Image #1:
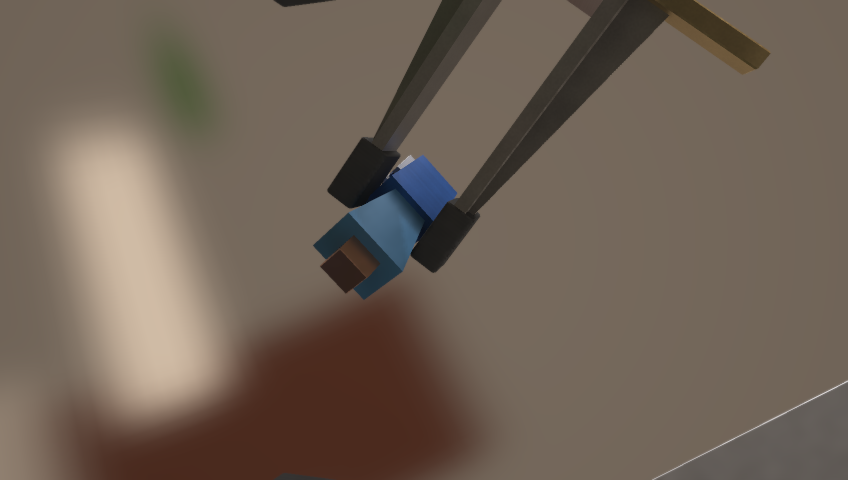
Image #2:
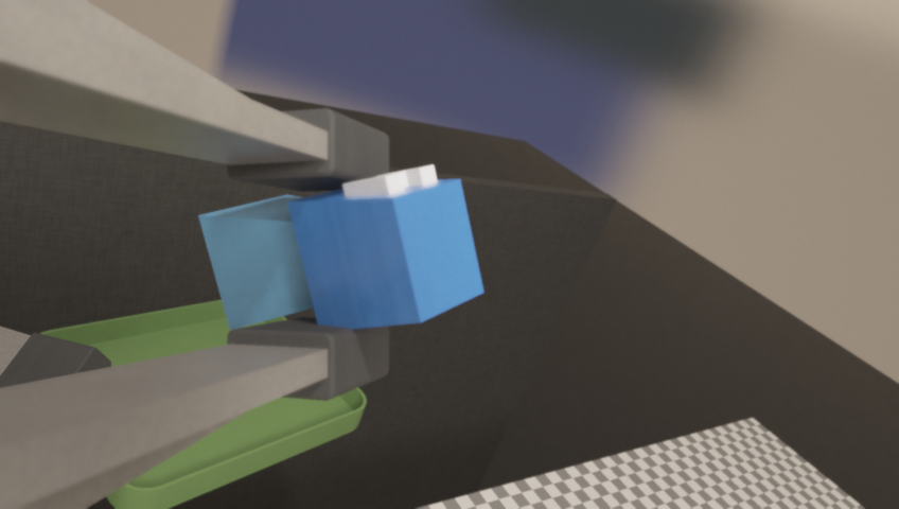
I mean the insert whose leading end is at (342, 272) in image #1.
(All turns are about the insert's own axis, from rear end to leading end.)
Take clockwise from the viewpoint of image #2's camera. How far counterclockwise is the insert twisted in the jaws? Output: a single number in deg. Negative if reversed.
15.1
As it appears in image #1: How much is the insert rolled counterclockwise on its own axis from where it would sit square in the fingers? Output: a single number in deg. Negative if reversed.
-15.1
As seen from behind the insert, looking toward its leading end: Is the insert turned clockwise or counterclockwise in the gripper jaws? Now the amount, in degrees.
Counterclockwise, 15.1 degrees
